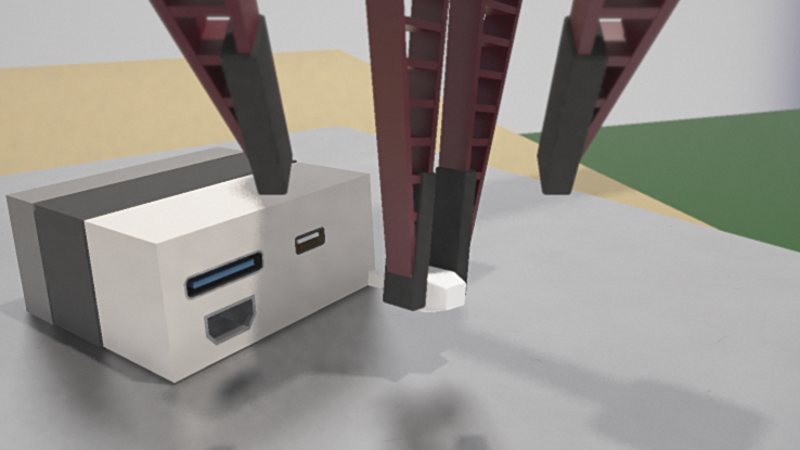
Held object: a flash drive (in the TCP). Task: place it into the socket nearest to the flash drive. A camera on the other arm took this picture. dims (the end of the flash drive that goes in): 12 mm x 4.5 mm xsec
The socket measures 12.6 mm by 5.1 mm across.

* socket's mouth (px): (310, 240)
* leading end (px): (380, 275)
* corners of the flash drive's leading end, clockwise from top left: (368, 271), (392, 266), (391, 279), (367, 285)
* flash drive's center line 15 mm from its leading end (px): (417, 285)
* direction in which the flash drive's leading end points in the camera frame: [-0.79, -0.11, 0.60]
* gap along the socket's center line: 35 mm
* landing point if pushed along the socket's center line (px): (304, 254)
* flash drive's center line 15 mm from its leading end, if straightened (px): (417, 285)

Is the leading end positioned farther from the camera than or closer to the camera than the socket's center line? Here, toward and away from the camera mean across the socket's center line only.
closer

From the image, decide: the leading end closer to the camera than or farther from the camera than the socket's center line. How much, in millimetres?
1 mm closer

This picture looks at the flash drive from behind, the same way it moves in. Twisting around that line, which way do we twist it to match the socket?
Counterclockwise.

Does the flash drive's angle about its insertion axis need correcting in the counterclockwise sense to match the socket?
Yes.

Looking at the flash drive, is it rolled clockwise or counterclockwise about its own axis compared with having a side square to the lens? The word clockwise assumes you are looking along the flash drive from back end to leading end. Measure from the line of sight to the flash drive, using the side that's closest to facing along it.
counterclockwise
